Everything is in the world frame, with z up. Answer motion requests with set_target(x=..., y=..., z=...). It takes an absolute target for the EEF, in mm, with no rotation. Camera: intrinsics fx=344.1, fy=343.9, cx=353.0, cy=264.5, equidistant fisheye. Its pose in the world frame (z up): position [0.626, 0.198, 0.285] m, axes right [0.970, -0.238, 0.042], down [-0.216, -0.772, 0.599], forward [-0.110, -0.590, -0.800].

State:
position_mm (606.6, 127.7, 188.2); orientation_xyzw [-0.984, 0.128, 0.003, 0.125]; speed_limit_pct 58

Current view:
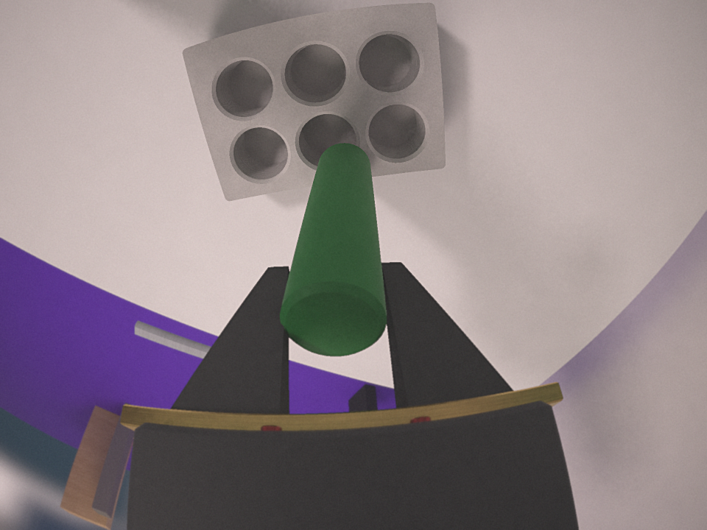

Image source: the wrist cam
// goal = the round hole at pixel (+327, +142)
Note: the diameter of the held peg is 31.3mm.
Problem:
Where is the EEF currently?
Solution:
(606.6, 127.7, 188.2)
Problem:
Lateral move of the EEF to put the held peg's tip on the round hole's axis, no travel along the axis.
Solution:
set_target(x=600.9, y=144.8, z=188.2)
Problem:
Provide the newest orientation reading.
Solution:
[-0.984, 0.128, 0.003, 0.125]
